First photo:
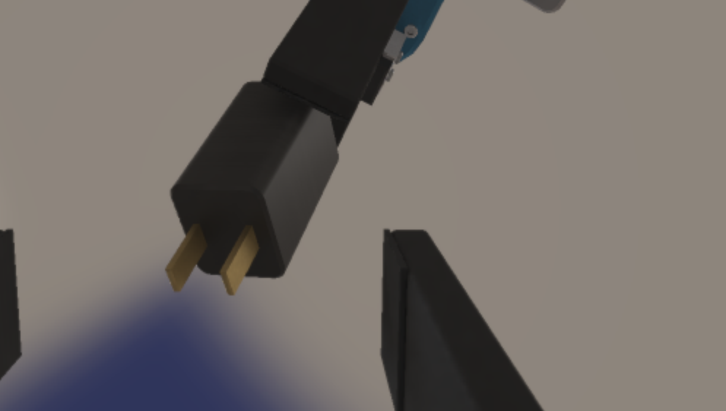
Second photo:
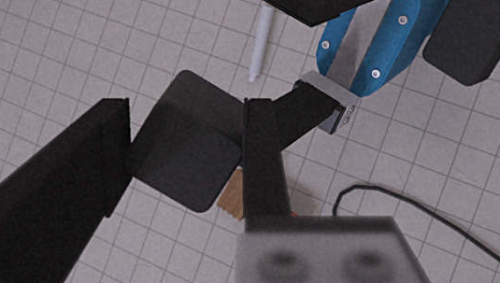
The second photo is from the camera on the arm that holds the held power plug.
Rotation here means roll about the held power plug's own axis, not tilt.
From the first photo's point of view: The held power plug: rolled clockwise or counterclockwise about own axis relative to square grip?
counterclockwise

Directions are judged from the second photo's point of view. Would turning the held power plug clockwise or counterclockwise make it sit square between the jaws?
counterclockwise
